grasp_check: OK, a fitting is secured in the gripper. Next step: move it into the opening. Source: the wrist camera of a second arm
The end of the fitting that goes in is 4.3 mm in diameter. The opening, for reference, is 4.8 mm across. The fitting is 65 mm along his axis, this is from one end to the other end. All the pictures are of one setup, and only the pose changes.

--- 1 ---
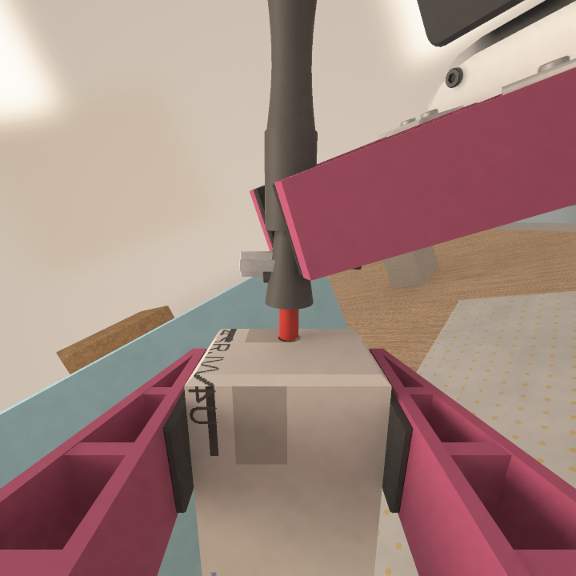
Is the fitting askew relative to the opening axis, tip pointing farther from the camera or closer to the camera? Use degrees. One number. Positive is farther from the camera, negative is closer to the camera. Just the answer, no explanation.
0.5

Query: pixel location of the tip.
(288, 336)

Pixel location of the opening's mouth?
(289, 337)

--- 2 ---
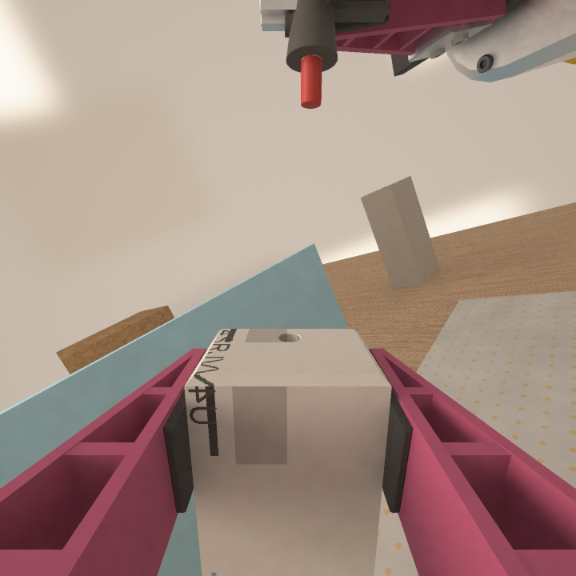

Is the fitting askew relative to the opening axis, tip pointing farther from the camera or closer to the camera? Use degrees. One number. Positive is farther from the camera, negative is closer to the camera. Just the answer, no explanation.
0.0

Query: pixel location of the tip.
(310, 105)

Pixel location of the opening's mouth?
(289, 337)

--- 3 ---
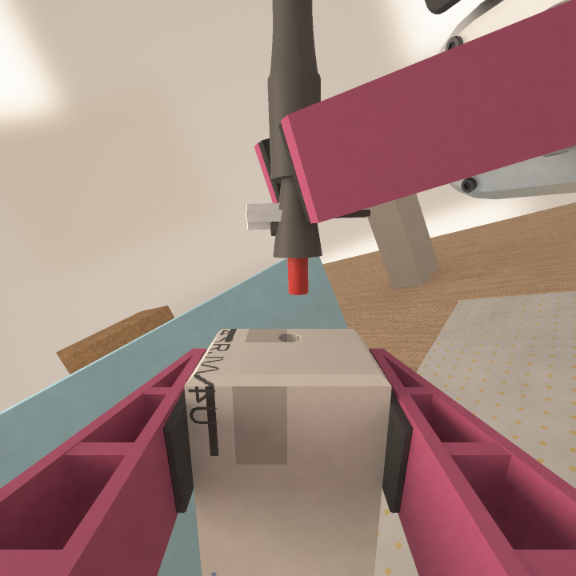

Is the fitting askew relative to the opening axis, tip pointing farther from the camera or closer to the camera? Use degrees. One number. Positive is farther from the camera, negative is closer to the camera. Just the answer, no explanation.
-2.3

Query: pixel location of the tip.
(298, 293)

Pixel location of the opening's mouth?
(289, 337)

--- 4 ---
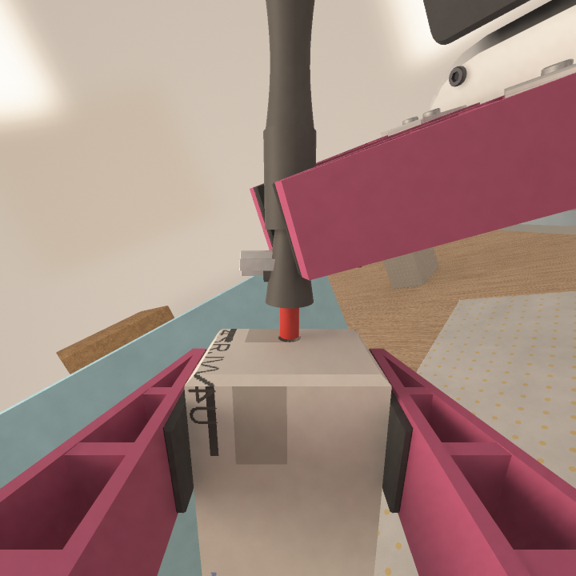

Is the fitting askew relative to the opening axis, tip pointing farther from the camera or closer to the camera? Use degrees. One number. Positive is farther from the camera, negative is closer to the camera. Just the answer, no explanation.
0.1

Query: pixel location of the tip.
(289, 335)

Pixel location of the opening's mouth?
(289, 337)

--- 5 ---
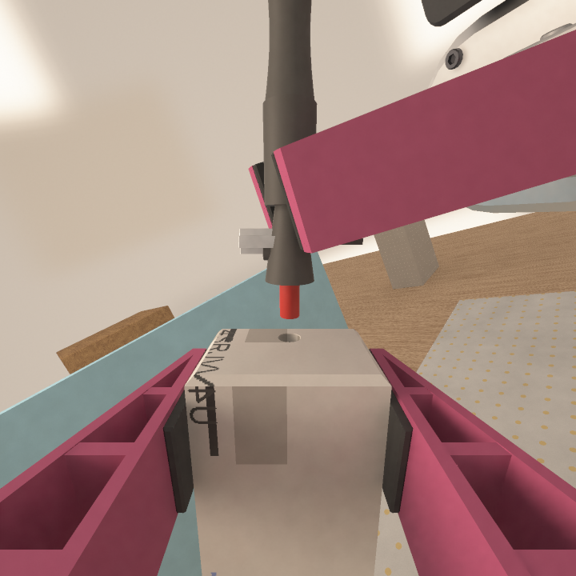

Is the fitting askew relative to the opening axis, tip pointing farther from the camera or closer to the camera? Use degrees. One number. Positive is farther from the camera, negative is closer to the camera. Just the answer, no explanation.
0.2

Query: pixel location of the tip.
(289, 316)

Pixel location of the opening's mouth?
(289, 337)

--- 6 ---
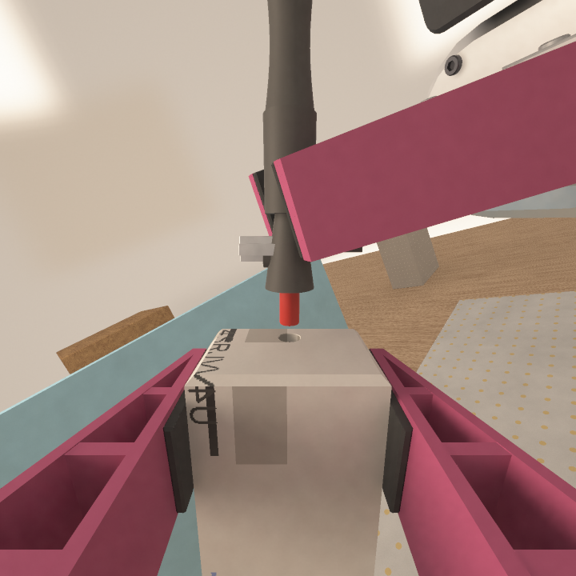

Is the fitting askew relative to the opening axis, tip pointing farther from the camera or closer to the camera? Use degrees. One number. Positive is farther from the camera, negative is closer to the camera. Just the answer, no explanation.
0.0

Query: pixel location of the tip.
(289, 322)

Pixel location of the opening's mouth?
(289, 337)

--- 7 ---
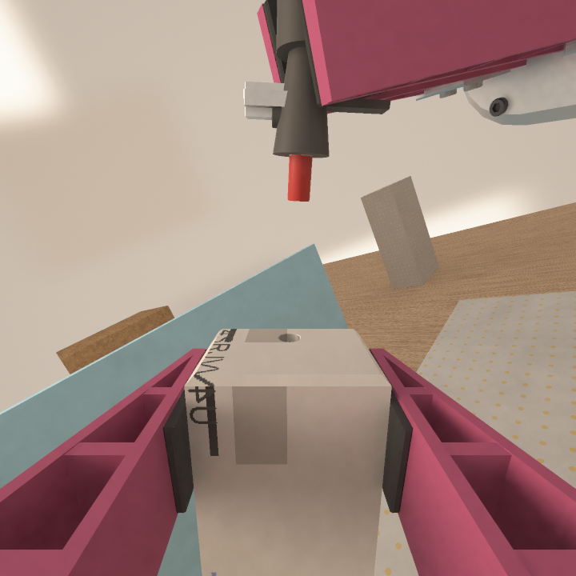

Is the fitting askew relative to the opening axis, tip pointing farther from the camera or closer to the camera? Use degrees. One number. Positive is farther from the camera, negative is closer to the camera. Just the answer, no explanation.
7.0

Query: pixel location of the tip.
(298, 200)

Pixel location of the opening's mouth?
(289, 337)

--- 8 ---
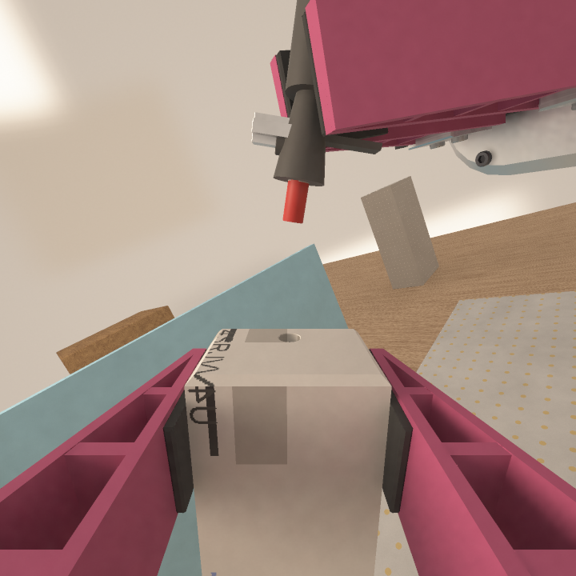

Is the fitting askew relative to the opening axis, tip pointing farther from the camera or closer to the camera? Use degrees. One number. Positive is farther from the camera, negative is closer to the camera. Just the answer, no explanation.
1.5

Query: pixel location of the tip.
(292, 222)

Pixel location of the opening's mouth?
(289, 337)
